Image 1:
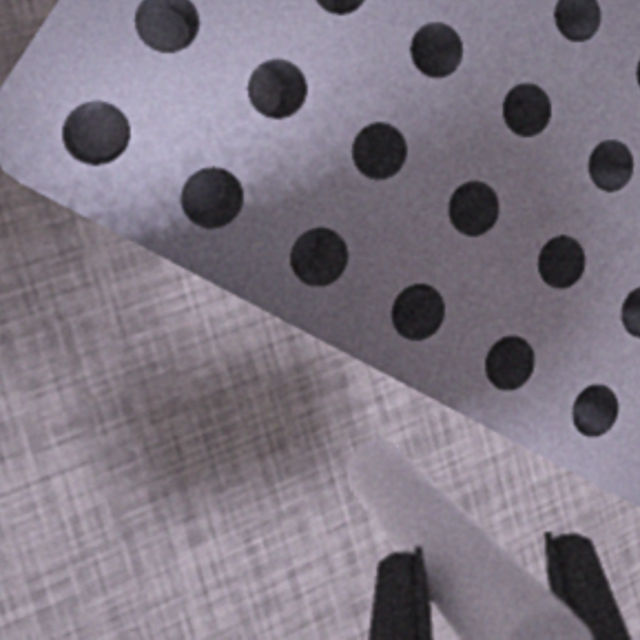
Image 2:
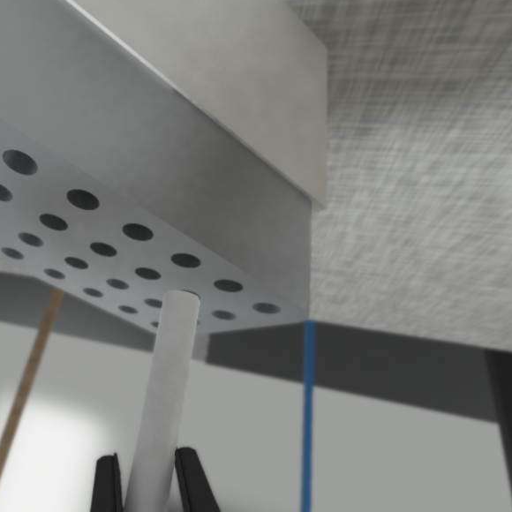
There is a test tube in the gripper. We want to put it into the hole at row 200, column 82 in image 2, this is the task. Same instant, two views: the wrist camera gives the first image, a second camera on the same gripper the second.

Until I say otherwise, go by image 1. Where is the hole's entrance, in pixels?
(510, 363)

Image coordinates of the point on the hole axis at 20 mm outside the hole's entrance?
(560, 396)

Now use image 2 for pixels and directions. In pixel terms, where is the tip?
(182, 295)

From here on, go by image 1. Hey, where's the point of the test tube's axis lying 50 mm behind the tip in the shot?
(510, 623)

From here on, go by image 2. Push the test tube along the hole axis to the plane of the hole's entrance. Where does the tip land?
(196, 217)

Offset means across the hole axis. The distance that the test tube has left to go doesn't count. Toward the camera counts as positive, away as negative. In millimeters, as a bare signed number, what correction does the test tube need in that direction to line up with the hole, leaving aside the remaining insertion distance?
-7

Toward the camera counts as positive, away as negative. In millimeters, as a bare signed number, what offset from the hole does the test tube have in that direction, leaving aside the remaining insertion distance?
7

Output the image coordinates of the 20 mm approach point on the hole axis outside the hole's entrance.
(63, 254)

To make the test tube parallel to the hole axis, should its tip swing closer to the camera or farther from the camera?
farther

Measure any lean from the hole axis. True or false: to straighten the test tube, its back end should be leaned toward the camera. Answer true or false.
true

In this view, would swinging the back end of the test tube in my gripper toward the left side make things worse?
No

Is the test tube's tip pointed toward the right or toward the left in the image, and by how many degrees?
Toward the left, 2°

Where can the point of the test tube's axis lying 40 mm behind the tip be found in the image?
(153, 459)

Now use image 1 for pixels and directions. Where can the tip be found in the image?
(375, 469)

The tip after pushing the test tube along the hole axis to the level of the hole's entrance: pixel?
(335, 412)

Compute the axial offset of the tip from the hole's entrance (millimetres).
26 mm
